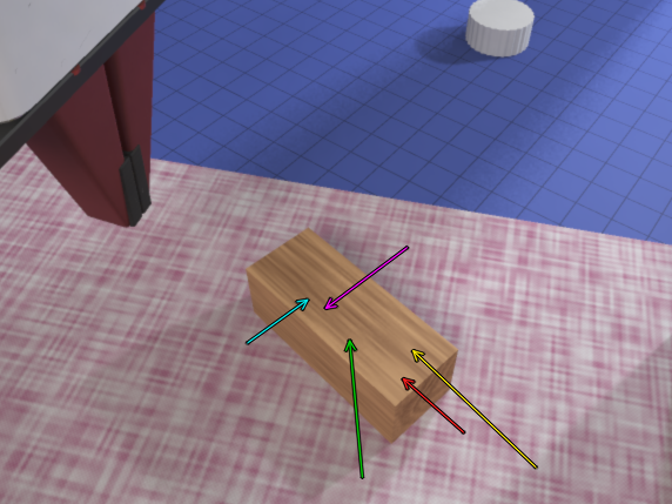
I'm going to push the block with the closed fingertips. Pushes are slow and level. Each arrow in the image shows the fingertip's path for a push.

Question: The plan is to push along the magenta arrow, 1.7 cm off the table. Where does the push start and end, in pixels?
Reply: From (407, 247) to (326, 308)

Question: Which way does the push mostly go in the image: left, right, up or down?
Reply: left

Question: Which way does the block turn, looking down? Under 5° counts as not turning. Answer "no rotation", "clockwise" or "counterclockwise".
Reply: counterclockwise
